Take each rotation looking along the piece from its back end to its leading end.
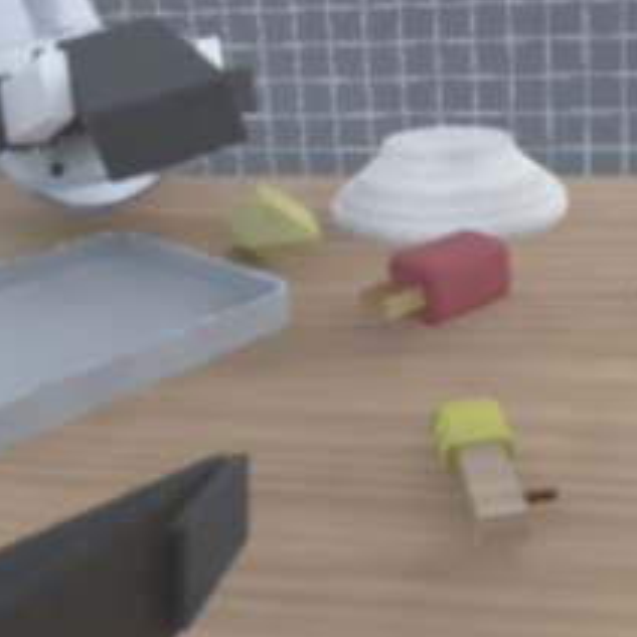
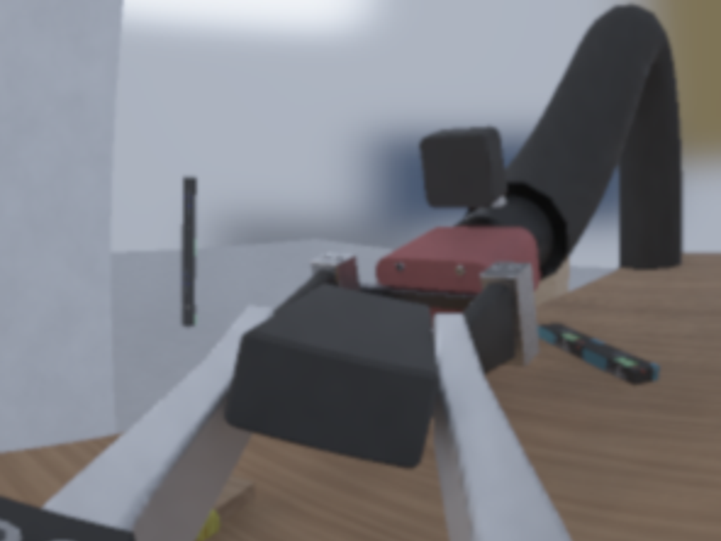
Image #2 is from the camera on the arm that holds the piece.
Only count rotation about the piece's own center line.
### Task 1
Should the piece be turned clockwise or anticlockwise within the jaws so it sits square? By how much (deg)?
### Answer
anticlockwise, 11°

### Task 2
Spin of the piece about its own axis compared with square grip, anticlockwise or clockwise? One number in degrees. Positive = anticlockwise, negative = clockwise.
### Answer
-11
